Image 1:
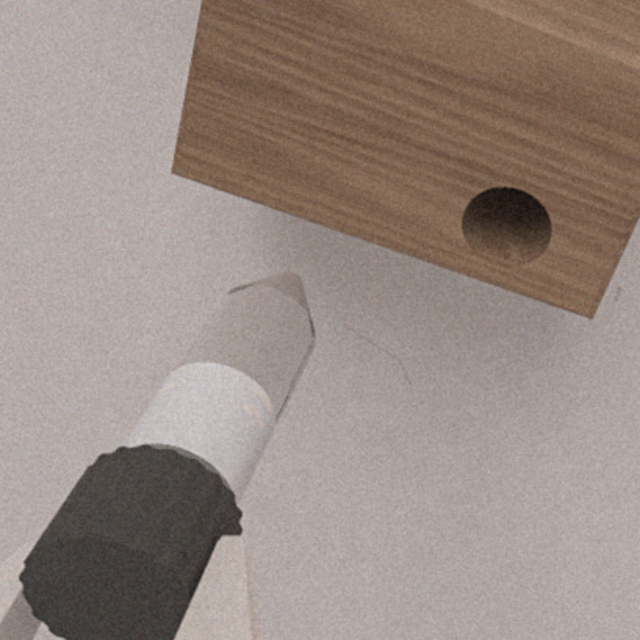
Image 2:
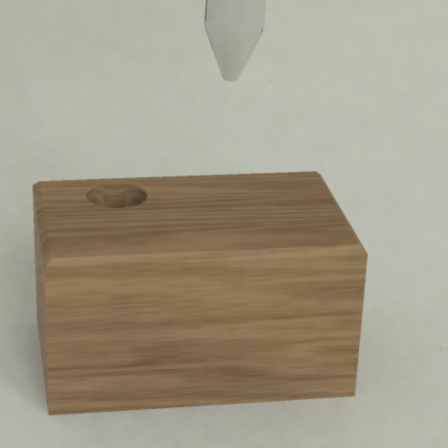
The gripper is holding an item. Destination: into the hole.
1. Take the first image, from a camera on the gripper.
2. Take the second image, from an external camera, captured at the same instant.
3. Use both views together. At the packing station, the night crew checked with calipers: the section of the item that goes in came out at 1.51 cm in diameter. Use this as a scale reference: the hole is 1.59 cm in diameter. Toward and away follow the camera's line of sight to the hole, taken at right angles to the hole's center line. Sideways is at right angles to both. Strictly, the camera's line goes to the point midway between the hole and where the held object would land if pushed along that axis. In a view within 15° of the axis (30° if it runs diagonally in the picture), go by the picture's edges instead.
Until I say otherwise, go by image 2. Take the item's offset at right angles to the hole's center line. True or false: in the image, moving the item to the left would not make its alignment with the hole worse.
True
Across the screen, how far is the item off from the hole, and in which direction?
28.7 mm to the right
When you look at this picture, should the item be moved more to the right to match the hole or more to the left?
left
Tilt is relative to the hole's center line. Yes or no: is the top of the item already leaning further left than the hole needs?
no
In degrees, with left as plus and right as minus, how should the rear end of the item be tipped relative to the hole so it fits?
+1.8°
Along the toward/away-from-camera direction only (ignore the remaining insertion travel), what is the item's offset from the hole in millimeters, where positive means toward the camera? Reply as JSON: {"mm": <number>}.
{"mm": -9.8}
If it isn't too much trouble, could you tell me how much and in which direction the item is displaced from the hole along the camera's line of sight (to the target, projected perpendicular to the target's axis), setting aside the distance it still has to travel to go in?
9.8 mm away from the camera
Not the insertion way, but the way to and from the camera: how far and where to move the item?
9.8 mm closer to the camera
